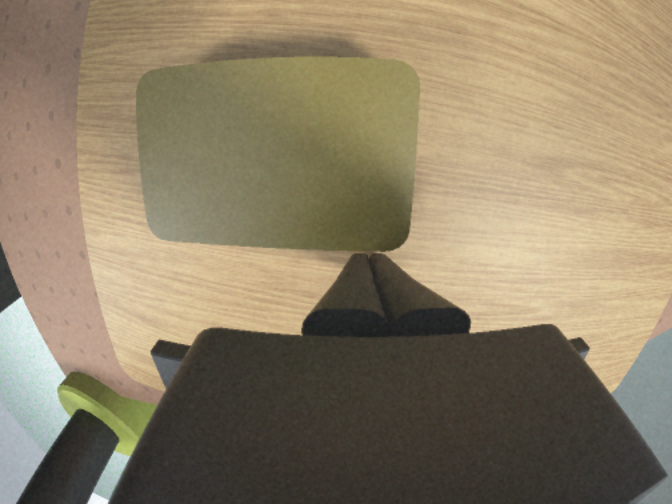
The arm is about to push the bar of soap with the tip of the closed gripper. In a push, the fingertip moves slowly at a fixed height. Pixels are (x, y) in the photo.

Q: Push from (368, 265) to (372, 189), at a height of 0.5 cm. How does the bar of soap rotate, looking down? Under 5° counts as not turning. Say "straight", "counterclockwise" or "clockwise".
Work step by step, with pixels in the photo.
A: In the photo, it goes mostly up.
The center of mass is at (272, 151). Projected to the push's height, it's at (277, 148).
The push's line passes right of the center of mass.
Pushing up, right of the center of mass, turns it counterclockwise.
Answer: counterclockwise
